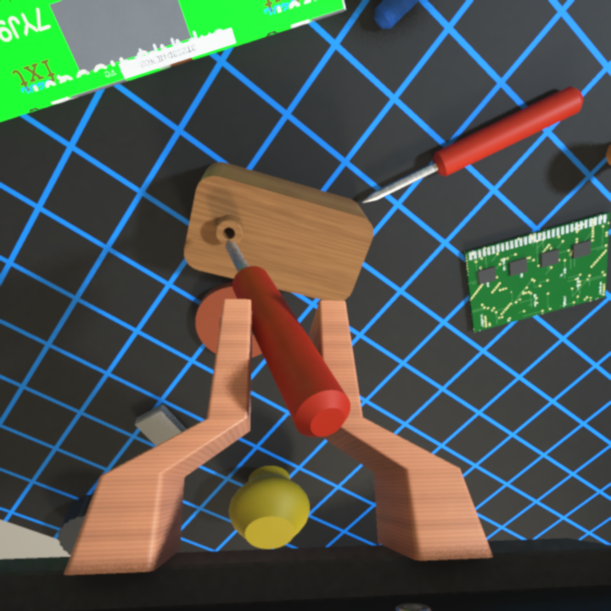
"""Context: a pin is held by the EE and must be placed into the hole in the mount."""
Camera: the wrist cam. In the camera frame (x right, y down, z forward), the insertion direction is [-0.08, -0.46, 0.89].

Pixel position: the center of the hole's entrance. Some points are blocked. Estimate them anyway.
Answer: (228, 233)
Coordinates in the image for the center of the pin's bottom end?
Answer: (227, 240)
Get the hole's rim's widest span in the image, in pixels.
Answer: 12 px
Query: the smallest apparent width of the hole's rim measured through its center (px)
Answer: 12 px
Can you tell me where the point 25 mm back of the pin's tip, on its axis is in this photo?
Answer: (244, 271)
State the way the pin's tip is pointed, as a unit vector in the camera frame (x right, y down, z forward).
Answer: [-0.33, -0.46, 0.83]
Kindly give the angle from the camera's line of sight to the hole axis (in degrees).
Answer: 19.2 degrees
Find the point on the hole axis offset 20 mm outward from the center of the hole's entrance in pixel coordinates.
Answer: (224, 255)
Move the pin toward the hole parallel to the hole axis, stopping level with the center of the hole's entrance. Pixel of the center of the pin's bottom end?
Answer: (229, 232)
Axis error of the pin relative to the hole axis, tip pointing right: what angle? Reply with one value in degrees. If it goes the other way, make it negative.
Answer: -14.6
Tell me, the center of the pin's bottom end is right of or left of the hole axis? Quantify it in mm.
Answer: 0 mm
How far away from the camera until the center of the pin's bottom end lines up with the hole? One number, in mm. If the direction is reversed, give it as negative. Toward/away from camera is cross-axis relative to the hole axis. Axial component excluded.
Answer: 0
